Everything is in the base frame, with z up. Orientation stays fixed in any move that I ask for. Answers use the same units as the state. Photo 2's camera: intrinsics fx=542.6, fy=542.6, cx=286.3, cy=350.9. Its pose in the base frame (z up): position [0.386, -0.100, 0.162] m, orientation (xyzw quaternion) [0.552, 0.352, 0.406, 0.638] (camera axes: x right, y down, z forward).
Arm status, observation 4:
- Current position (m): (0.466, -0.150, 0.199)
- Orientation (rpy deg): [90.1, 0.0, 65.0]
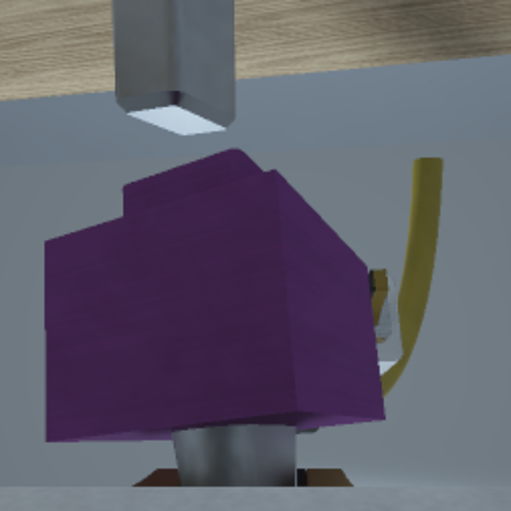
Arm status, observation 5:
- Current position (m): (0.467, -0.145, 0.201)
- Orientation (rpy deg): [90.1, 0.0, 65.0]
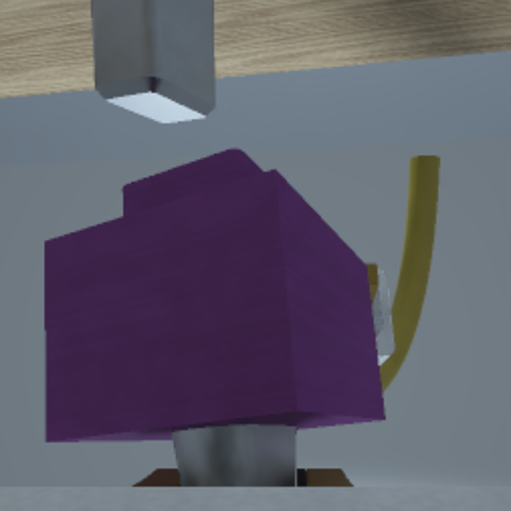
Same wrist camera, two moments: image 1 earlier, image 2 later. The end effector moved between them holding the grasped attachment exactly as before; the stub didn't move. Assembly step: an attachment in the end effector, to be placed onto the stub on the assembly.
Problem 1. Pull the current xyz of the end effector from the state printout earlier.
(0.467, -0.145, 0.201)
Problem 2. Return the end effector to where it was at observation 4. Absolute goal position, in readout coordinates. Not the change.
(0.466, -0.150, 0.199)
